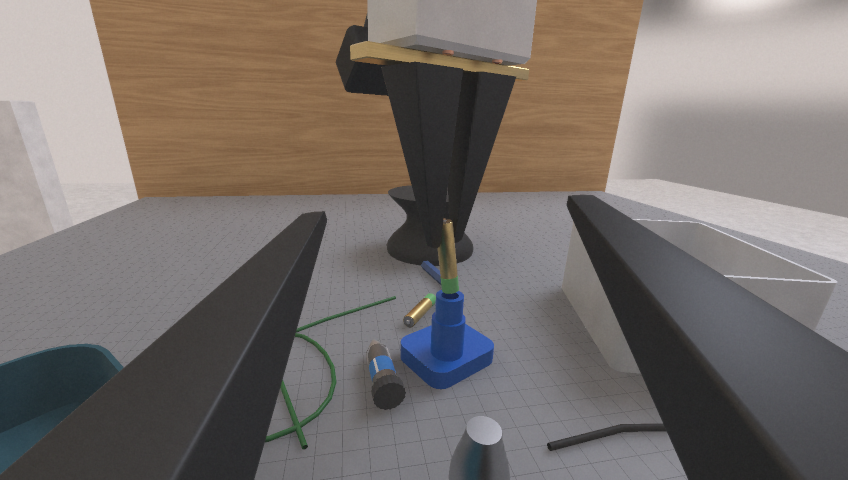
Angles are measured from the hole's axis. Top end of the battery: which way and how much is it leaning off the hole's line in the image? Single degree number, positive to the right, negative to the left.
-8.3°
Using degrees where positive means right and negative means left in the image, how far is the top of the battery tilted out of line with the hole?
-8.3°
